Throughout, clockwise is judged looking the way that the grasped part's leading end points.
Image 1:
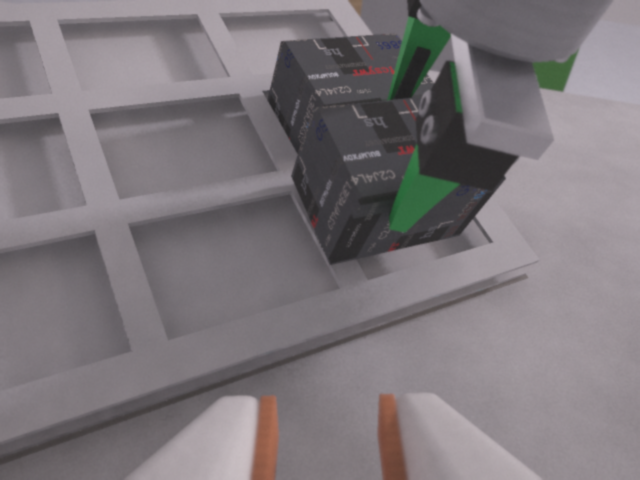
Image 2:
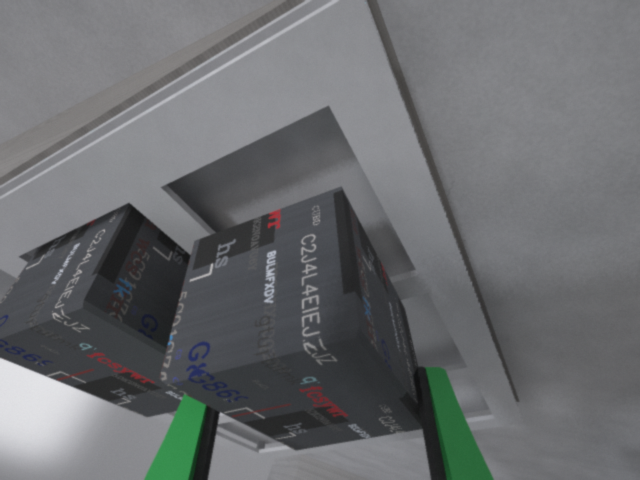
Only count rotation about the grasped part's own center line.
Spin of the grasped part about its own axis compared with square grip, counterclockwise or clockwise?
counterclockwise
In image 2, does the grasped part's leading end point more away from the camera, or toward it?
away
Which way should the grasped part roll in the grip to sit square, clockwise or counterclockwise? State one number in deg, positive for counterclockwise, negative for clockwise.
-26
